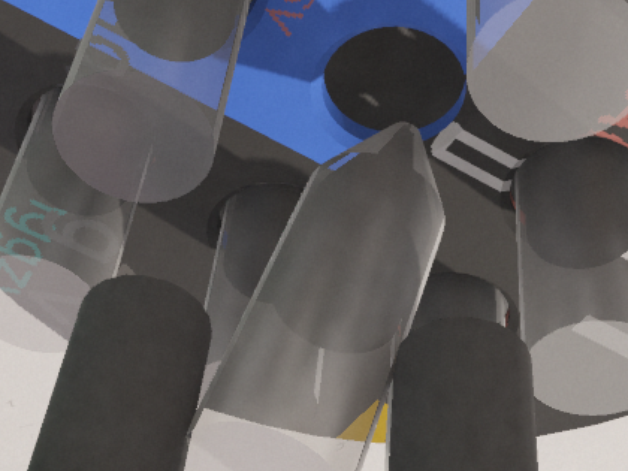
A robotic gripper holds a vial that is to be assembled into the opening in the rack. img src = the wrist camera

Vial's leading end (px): (404, 136)
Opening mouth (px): (392, 95)
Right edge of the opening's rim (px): (465, 98)
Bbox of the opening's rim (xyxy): [321, 32, 465, 152]
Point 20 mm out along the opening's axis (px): (385, 196)
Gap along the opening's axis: 5.6 mm
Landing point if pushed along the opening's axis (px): (406, 109)
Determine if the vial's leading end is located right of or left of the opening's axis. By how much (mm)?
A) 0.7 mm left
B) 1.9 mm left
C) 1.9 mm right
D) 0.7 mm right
C
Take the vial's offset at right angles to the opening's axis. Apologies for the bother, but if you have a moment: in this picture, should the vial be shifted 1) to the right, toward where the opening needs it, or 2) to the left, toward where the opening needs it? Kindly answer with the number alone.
2
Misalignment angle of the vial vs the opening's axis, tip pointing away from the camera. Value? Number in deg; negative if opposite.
1
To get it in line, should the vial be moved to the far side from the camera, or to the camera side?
To the camera side, 2.2 mm.
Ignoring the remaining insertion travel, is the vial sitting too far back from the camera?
Yes.
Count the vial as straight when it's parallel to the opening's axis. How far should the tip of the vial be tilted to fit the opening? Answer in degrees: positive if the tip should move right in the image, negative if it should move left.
-12°
